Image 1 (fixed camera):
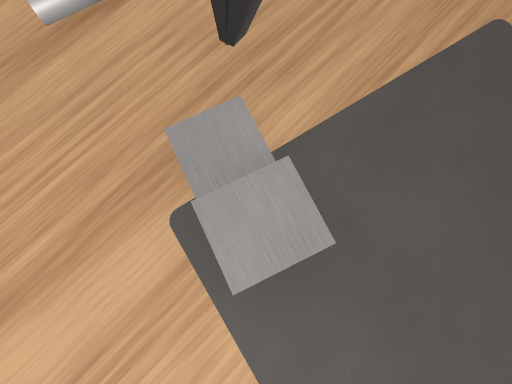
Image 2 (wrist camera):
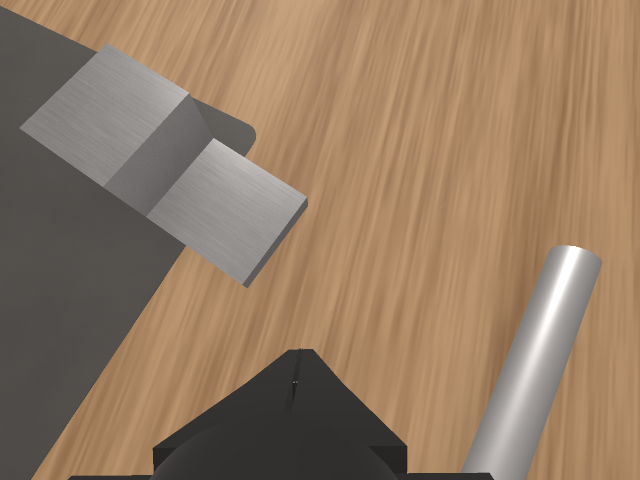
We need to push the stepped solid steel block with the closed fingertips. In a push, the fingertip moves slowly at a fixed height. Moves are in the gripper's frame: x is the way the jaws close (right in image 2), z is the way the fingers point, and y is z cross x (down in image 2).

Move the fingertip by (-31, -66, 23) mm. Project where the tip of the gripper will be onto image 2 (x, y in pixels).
(239, 221)

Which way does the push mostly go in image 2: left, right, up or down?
up

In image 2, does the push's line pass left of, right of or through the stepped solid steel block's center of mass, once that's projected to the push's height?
Right of it

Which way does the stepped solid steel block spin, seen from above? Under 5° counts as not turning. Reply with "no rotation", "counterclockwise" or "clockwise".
counterclockwise

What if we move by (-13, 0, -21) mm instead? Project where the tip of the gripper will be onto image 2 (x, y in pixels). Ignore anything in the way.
(265, 390)

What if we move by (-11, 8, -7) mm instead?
(274, 392)
